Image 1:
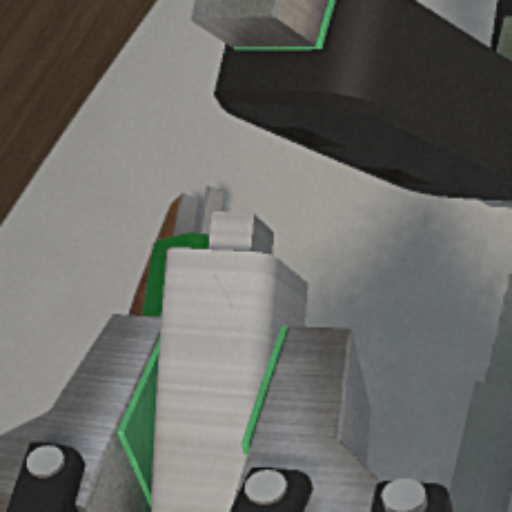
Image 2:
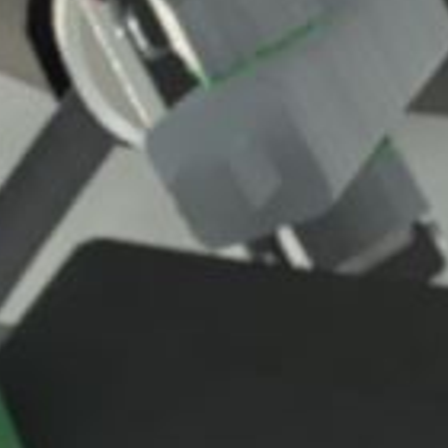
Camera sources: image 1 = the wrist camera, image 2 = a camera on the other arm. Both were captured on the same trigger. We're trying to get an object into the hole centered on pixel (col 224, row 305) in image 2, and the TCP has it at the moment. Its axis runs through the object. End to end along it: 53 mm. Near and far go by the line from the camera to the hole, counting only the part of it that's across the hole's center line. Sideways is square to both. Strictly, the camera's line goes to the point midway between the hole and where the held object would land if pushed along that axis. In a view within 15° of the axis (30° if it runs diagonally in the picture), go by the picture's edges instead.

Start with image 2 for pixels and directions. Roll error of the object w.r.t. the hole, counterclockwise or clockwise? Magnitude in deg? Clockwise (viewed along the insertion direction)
Clockwise, 24.4 degrees
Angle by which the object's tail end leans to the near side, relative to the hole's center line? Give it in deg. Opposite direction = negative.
-9.2
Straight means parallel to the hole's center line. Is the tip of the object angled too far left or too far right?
Too far left
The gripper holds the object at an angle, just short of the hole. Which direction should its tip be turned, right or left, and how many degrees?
Right, 4.4 degrees
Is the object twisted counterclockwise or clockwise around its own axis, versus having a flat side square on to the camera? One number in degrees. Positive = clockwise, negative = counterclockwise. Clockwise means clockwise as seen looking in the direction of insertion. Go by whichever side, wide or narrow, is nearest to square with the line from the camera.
-19.7
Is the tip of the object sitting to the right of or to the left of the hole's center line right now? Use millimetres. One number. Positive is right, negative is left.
-7.0
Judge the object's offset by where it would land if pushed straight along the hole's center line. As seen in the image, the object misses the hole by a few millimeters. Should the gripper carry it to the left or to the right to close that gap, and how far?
To the right, 7.0 mm
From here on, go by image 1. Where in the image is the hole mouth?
[308, 137]
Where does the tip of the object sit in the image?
[243, 221]
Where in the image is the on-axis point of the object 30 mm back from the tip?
[227, 442]
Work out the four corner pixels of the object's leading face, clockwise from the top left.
[213, 211], [253, 213], [272, 230], [234, 229]
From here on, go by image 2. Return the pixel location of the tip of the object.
[210, 196]
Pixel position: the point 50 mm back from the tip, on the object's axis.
[374, 26]
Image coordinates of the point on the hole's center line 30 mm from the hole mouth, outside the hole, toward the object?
[338, 130]
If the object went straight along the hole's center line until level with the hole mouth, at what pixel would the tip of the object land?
[149, 283]
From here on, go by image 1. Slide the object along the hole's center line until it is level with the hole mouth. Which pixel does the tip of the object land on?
[264, 120]
